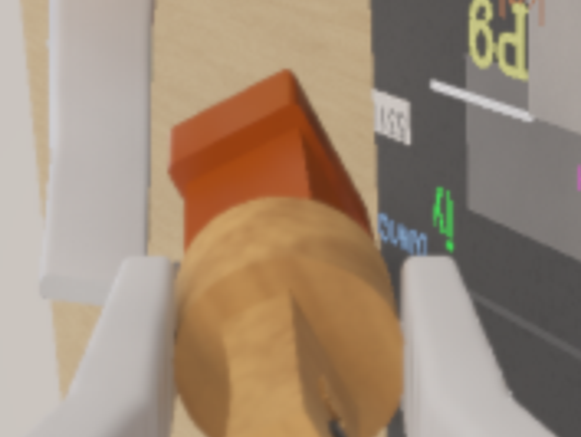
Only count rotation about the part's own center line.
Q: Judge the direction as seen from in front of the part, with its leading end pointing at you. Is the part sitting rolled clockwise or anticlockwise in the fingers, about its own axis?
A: Clockwise
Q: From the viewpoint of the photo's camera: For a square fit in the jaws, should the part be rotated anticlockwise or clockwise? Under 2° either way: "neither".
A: Clockwise
